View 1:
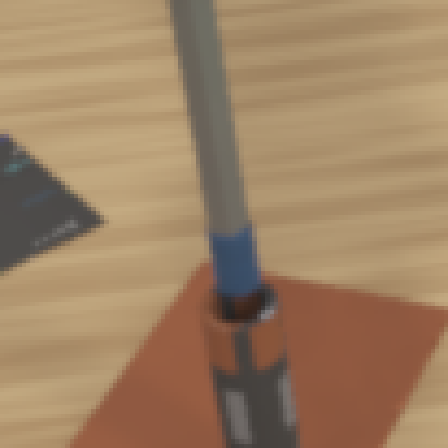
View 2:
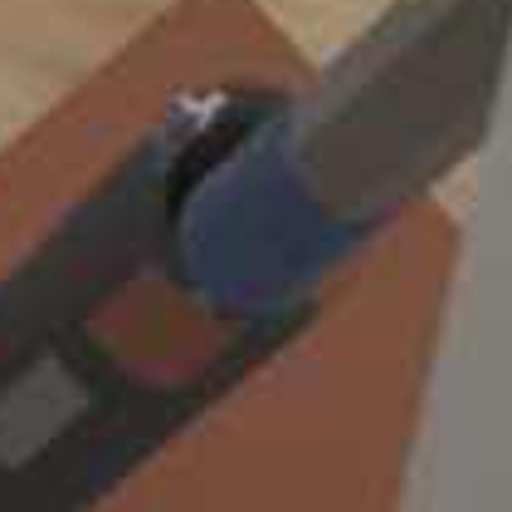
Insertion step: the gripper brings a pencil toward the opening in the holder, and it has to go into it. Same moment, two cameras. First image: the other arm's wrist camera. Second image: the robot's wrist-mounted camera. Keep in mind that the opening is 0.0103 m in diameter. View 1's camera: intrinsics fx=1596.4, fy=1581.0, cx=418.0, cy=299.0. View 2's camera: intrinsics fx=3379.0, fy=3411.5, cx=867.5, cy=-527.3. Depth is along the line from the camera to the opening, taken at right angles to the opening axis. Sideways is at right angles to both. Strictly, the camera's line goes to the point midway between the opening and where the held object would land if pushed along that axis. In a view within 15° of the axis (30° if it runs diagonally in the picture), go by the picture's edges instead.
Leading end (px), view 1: [239, 285]
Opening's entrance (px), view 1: [238, 303]
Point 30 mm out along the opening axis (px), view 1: [215, 167]
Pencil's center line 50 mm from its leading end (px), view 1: [198, 46]
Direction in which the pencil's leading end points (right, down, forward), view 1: [0.05, 0.76, 0.65]
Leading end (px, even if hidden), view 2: [241, 250]
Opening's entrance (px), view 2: [257, 202]
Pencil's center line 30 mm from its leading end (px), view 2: [485, 30]
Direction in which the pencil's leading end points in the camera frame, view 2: [-0.52, 0.51, 0.68]
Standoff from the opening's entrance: 1.2 mm
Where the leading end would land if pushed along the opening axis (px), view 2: [232, 258]
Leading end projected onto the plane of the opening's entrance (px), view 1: [240, 290]

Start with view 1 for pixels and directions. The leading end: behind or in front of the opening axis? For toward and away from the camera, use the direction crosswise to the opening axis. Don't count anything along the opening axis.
Behind

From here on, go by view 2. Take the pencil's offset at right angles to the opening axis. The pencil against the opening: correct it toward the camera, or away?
away

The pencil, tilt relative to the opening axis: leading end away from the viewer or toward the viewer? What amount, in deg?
0°
